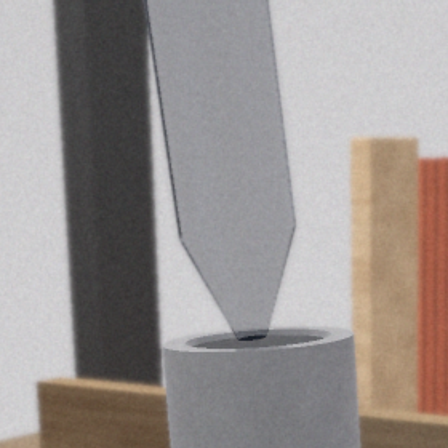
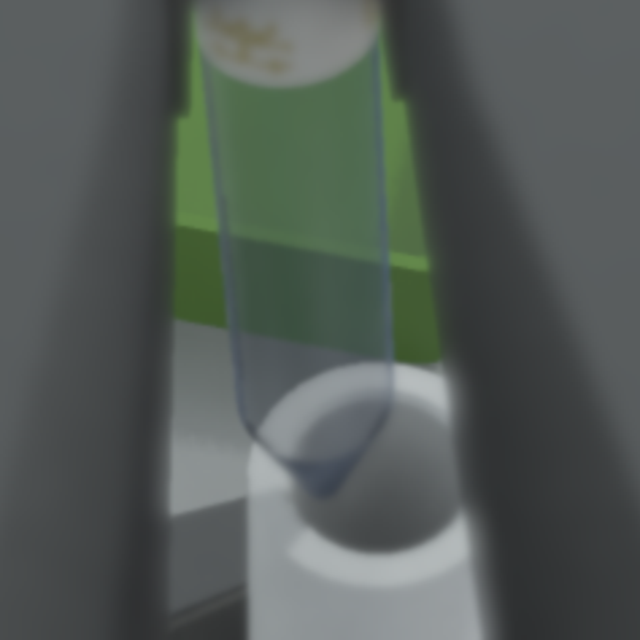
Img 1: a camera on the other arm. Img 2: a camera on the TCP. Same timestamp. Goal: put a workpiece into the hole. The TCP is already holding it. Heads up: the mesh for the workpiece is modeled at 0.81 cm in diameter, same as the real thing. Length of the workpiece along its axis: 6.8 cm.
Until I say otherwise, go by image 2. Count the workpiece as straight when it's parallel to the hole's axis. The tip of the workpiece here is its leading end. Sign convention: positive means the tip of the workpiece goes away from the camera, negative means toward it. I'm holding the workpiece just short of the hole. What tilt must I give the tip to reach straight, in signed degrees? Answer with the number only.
1.9

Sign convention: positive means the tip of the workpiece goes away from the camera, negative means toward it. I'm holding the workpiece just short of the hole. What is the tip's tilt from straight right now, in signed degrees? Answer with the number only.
-1.9

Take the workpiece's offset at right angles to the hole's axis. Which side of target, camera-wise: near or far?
Near.

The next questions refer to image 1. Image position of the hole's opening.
(258,338)

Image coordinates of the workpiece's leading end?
(252,338)

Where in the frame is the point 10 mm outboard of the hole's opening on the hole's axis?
(247,196)

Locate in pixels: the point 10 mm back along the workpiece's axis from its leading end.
(232,192)

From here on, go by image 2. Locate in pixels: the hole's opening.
(378,470)

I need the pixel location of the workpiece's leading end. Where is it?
(322,483)

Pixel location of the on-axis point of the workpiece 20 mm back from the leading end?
(303,228)

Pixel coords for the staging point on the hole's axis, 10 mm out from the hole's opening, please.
(384,355)

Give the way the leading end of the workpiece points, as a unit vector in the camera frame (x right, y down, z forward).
[0.00, 0.81, 0.59]

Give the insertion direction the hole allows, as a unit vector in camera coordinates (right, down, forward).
[-0.06, 0.79, 0.61]

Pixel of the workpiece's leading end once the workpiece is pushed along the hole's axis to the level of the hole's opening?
(322,487)

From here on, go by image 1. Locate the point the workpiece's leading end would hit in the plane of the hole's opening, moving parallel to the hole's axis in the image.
(252,344)

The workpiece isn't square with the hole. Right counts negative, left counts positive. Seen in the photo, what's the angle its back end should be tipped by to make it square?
-3.5°

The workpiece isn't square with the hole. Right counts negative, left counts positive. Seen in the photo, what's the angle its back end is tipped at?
3.5°
